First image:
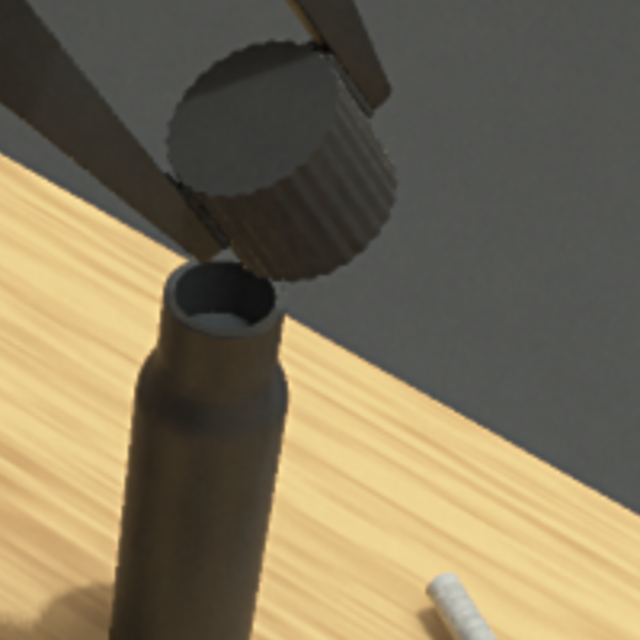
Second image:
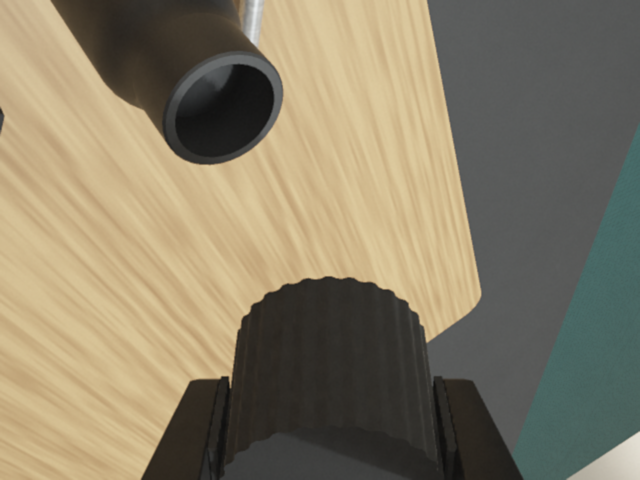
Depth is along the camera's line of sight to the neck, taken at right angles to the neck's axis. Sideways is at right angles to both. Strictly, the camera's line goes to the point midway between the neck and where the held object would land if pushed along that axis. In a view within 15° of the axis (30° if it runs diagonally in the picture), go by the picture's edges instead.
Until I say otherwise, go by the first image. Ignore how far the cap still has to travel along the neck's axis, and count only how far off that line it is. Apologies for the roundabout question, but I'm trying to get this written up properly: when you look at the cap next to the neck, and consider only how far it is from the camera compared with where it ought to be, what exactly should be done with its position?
Move it farther from the camera

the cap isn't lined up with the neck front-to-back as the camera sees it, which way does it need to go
back, away from the camera

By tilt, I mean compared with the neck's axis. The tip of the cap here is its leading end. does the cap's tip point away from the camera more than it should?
yes

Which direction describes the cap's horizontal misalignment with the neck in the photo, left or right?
Right

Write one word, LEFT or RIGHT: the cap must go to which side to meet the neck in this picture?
LEFT

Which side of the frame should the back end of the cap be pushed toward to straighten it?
Right
